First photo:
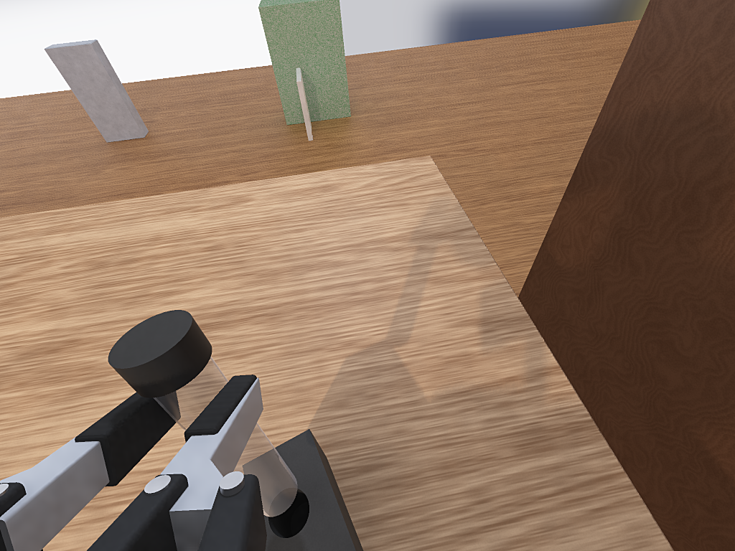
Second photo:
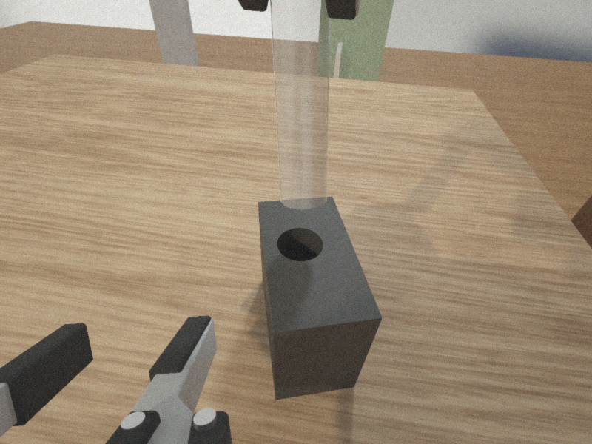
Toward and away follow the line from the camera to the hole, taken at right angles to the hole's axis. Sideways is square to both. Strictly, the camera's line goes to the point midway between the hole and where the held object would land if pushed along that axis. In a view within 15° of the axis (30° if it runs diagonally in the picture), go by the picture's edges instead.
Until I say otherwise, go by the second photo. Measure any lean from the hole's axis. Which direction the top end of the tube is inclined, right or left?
It is inclined to the left.
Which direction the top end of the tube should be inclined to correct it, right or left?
It should be inclined to the right.
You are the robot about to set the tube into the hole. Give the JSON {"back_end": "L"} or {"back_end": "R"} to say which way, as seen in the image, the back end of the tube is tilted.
{"back_end": "L"}
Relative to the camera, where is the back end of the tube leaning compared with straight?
Away from the camera
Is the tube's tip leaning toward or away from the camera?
It's leaning toward the camera.
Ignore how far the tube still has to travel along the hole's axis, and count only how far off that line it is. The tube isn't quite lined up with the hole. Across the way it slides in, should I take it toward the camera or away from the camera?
toward
